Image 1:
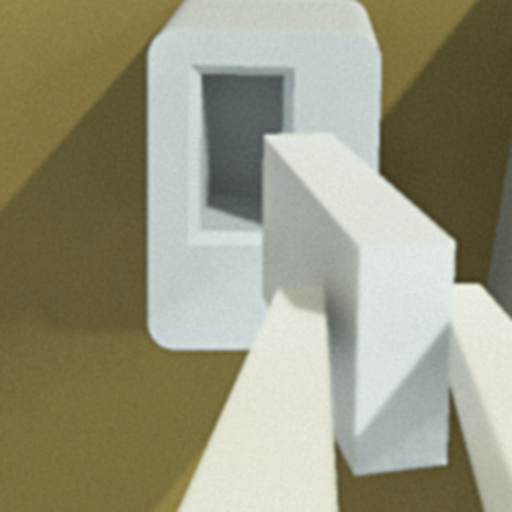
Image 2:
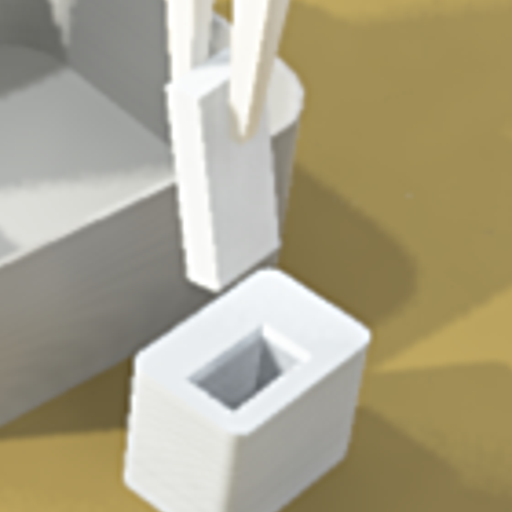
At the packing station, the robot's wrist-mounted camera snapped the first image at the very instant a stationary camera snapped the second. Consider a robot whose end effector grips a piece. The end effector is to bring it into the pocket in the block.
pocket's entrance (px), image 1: (240, 156)
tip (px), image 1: (296, 214)
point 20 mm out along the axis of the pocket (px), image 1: (234, 187)
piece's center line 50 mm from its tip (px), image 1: (373, 317)
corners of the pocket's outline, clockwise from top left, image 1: (199, 75), (284, 77), (280, 235), (198, 235)
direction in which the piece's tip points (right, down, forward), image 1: [-0.32, -0.14, 0.94]
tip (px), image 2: (234, 262)
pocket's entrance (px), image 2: (249, 367)
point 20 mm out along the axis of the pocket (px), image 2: (257, 318)
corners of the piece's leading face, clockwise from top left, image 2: (189, 278), (250, 233), (279, 246), (217, 291)
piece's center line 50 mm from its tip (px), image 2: (219, 113)
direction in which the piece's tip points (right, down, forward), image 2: [0.07, 0.81, 0.59]
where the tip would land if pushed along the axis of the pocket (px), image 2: (222, 348)
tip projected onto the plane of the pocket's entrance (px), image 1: (297, 158)

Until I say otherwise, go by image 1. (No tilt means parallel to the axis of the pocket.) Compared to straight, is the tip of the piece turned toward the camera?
No

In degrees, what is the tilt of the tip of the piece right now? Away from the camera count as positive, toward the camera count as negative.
+4°

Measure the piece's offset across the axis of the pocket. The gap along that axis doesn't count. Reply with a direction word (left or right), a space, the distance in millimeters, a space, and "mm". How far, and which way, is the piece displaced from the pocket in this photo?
right 10.8 mm

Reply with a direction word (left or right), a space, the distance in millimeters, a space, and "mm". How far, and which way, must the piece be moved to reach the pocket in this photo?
left 10.8 mm

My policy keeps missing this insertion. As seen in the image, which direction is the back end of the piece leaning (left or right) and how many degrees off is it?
Right, 11 degrees

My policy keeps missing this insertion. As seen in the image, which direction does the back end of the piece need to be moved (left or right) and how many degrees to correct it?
Left, 11 degrees

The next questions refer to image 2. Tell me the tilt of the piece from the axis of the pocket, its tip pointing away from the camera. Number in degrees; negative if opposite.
-4

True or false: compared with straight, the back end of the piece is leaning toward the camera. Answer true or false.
false
